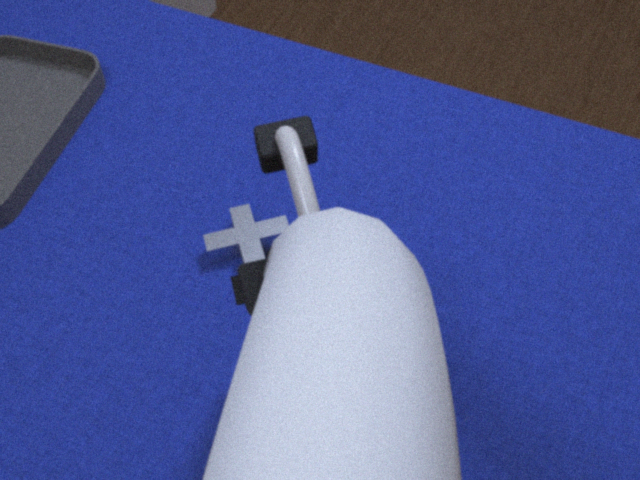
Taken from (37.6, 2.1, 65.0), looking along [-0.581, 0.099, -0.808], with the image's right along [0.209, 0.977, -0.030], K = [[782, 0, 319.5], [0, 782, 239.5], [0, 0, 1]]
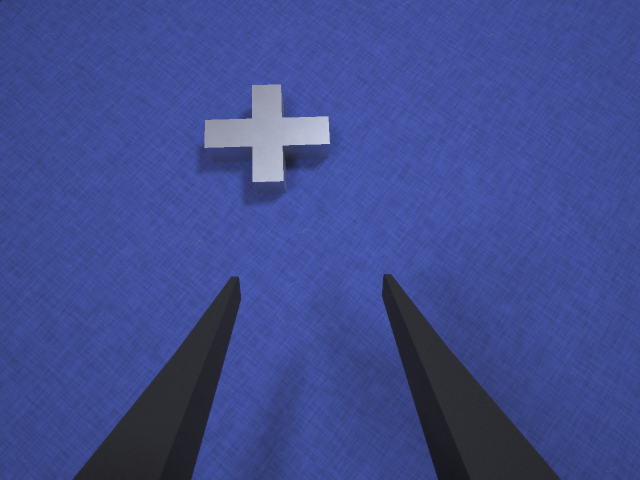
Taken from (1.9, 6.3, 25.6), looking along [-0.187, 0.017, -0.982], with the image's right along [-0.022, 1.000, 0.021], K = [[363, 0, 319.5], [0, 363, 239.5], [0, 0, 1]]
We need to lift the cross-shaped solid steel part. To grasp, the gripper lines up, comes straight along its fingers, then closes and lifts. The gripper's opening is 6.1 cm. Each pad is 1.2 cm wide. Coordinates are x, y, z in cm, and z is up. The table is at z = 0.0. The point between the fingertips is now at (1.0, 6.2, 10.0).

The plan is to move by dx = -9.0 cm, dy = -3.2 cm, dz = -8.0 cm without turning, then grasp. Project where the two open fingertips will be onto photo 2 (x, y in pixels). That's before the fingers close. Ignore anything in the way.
(223, 160) and (312, 160)

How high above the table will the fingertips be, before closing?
2.0 cm

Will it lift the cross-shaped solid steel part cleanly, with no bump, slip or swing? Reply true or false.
true
